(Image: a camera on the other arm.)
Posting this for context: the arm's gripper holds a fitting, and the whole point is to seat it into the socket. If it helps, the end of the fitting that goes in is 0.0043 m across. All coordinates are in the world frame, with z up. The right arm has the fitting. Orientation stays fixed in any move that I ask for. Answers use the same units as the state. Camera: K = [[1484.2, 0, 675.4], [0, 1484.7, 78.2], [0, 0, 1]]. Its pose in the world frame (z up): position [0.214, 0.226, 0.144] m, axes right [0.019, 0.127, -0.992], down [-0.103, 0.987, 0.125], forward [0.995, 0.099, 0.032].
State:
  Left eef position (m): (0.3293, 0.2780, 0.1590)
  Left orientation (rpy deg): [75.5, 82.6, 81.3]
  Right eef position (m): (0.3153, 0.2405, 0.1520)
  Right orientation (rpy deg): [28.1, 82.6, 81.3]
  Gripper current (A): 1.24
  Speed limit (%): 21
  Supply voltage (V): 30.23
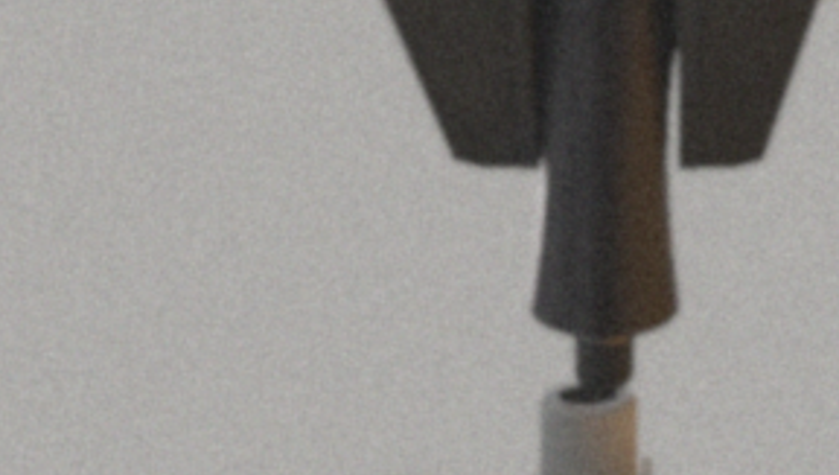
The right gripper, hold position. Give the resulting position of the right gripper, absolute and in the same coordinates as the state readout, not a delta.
(0.3153, 0.2405, 0.1520)
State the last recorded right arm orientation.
[28.1, 82.6, 81.3]
